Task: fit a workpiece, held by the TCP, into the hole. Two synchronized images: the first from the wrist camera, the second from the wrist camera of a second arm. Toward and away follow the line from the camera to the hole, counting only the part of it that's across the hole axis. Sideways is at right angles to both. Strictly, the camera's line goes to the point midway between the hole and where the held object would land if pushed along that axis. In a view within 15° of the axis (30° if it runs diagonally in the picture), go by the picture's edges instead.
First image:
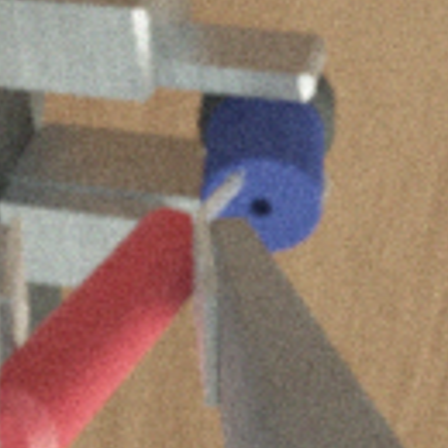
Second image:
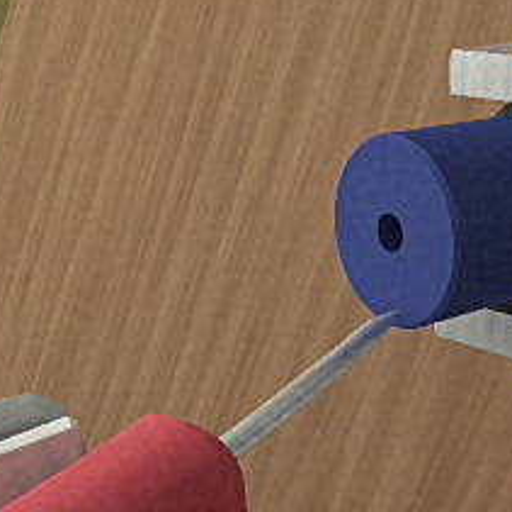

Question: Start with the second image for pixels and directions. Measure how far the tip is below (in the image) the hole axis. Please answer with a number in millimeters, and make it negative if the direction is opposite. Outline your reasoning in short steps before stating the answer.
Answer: Tip at [399, 311], hole at [389, 233]
Gap along the axis ≈ 0.2 mm
Pushed straight in, it lands at [401, 310]
Its miss has a component of 78.3 px down in the image
Scale that way ≈ 12.78 px/mm
Offset = 78.3 / 12.78 = 6.1 mm
=> 6.1
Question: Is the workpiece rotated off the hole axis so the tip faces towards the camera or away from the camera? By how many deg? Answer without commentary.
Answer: 10° away
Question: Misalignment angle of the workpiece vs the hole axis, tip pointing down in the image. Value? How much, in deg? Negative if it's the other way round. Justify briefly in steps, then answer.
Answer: Tip at [399, 311]
20 mm back along its center line: [222, 453]
If it were straight, that would be at [165, 365]
The difference has a component of 94.6 px down in the image
At about 14.68 px/mm, that's 94.6 / 14.68 = 6.4 mm
Its tail end leans asin(6.4 / 20) = 19° that way, so its tip points up in the image
=> -19
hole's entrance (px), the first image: [260, 207]
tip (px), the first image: [243, 171]
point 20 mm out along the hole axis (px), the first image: [252, 311]
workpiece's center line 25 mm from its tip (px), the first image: [168, 254]
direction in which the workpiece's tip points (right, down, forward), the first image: [0.41, -0.41, 0.81]
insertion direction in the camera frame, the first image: [0.12, -0.63, 0.77]
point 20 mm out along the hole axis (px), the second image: [156, 275]
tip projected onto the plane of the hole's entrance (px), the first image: [243, 170]
